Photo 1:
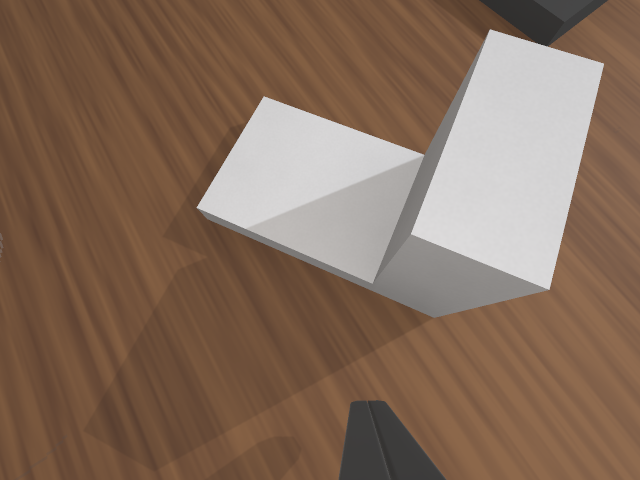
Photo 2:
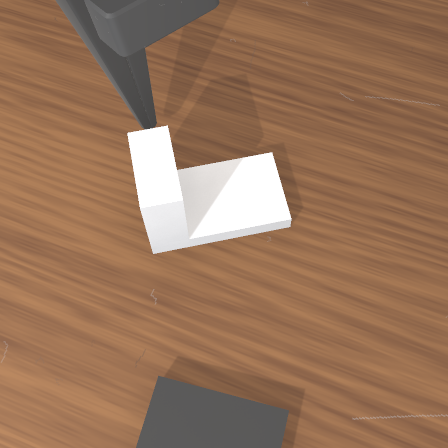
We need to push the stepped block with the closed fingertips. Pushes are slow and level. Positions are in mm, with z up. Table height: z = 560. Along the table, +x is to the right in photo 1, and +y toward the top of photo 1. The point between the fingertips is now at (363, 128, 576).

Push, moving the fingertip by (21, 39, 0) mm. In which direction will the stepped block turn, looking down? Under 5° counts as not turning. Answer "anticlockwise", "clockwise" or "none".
anticlockwise

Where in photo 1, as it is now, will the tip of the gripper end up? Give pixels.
(432, 259)

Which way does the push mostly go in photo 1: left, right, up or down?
up
